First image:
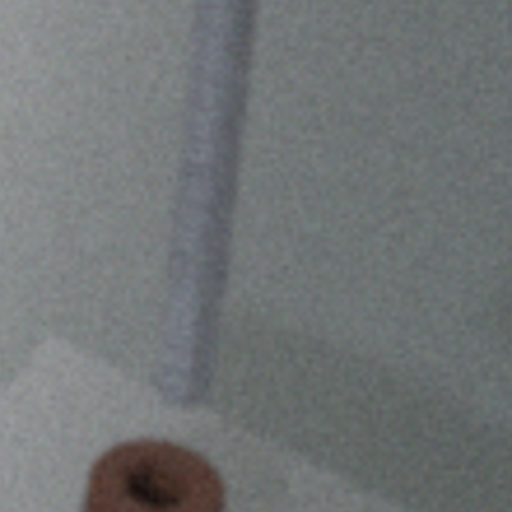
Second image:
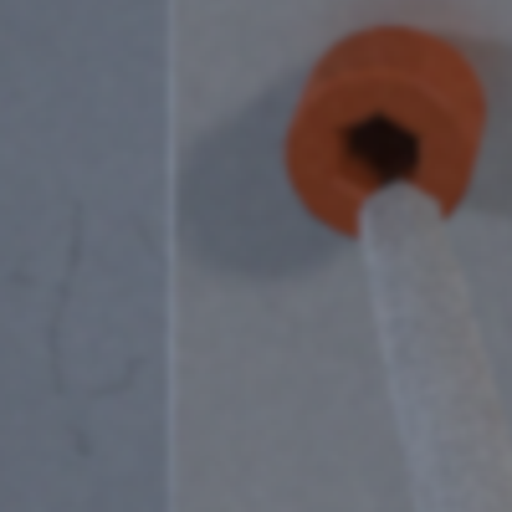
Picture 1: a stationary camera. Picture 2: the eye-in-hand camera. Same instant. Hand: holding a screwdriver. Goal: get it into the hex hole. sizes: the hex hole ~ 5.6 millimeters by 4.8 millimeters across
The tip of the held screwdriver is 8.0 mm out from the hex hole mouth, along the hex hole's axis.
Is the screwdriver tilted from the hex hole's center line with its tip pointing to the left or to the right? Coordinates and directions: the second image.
left

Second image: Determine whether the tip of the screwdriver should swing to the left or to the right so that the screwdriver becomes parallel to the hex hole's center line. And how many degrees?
9 degrees right

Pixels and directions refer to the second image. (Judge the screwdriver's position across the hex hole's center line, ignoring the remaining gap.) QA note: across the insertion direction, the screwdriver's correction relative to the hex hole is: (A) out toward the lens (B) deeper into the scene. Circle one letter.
B

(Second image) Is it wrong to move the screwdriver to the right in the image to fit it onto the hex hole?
Yes

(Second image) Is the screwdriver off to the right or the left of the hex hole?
It's off to the right.

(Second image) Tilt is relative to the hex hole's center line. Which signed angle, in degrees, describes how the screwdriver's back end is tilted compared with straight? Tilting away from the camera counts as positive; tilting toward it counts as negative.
-12°

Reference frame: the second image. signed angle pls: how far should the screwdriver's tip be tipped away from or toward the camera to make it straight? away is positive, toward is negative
-12°

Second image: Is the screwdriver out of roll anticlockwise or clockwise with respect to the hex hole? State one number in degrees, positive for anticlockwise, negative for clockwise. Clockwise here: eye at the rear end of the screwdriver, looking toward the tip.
0
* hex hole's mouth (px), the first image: [157, 483]
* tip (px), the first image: [183, 396]
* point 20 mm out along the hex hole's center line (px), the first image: [194, 306]
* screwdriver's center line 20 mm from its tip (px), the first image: [207, 176]
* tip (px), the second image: [398, 220]
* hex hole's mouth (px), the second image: [377, 160]
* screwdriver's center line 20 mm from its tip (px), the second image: [429, 339]
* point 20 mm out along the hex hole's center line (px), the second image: [324, 319]
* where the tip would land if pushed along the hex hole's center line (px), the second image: [416, 159]
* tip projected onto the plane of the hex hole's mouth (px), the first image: [168, 466]

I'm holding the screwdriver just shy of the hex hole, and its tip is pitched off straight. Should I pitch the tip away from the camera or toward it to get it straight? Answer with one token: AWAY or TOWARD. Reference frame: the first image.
AWAY
